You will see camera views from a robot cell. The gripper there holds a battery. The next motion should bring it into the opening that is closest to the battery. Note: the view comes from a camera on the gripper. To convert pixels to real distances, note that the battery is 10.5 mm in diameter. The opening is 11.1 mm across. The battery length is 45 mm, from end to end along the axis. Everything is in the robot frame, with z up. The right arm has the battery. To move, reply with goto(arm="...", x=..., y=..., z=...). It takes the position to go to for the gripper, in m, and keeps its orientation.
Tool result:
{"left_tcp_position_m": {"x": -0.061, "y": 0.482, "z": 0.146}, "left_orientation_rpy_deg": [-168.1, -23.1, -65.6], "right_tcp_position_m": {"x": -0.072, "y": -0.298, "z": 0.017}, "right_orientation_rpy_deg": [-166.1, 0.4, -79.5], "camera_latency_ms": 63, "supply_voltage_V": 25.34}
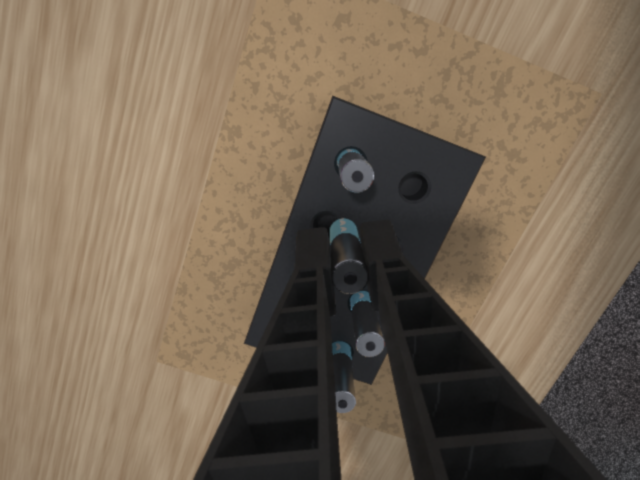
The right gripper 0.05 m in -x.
goto(arm="right", x=-0.122, y=-0.298, z=0.017)
